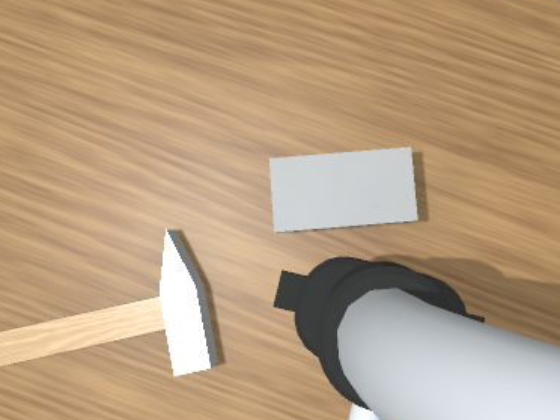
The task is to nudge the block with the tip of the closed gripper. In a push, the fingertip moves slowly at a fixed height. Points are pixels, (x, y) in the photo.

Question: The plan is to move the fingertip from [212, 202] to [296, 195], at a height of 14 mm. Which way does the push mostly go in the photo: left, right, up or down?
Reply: right

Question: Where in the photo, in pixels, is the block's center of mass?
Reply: [343, 191]

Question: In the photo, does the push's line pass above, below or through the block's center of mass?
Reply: Through it

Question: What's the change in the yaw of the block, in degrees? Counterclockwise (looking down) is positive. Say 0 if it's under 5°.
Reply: 0
